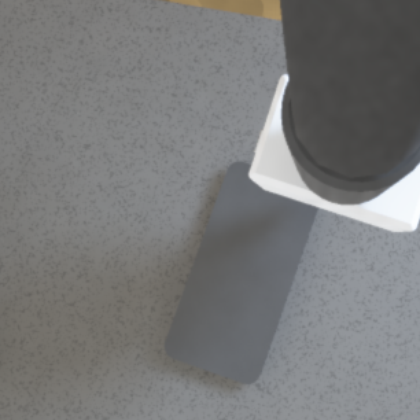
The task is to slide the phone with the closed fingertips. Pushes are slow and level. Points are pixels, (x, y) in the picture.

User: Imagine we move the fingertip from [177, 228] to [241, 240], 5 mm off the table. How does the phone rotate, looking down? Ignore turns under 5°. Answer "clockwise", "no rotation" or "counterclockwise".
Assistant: clockwise
